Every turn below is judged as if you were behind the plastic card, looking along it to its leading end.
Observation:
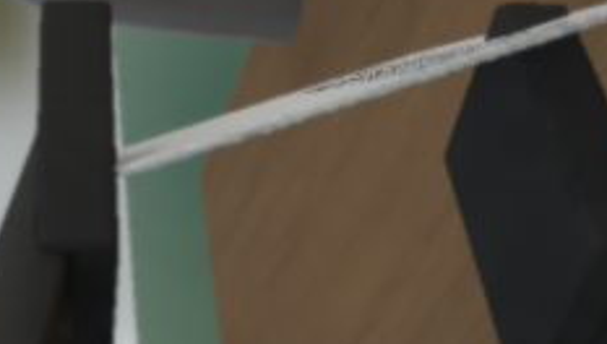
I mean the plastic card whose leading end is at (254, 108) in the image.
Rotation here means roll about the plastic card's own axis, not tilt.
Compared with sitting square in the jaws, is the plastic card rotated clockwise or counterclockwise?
counterclockwise
